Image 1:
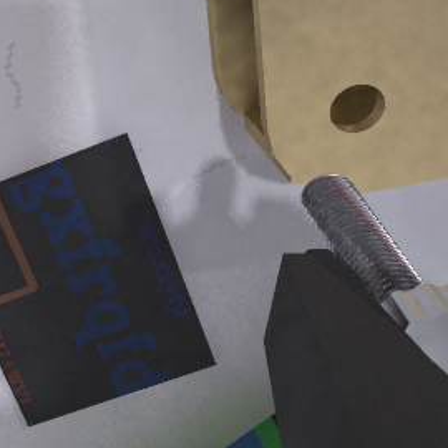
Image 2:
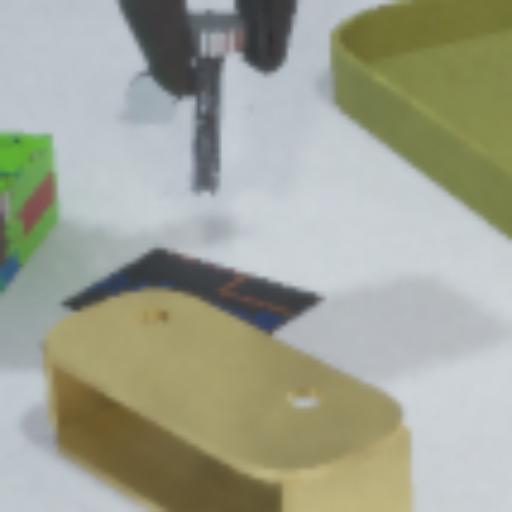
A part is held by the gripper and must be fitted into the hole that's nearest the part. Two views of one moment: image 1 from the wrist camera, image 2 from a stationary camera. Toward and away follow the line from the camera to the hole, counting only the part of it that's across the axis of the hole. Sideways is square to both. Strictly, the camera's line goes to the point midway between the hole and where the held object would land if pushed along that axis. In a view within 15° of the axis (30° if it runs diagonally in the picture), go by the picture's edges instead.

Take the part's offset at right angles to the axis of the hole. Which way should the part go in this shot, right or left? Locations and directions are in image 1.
It should go right.
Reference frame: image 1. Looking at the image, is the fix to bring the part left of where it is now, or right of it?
The fix is to bring it right.
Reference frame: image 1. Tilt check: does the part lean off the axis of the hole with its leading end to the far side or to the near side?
Far side
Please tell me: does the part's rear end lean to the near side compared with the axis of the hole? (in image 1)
Yes
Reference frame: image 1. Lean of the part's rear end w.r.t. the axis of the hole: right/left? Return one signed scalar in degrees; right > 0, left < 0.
-4
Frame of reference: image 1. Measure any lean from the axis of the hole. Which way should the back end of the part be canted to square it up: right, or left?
It should be canted right.
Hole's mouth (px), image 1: (357, 108)
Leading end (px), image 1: (327, 194)
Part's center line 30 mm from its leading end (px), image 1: (425, 343)
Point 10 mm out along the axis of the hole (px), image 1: (391, 139)
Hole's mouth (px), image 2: (152, 317)
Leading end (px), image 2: (204, 191)
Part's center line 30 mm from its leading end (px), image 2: (209, 50)
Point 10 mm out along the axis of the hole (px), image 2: (149, 273)
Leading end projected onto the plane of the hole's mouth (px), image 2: (211, 299)
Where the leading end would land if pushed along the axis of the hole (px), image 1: (253, 111)
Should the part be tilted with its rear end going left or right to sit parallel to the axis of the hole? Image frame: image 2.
Left
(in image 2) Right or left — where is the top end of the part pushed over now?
It is pushed over to the right.
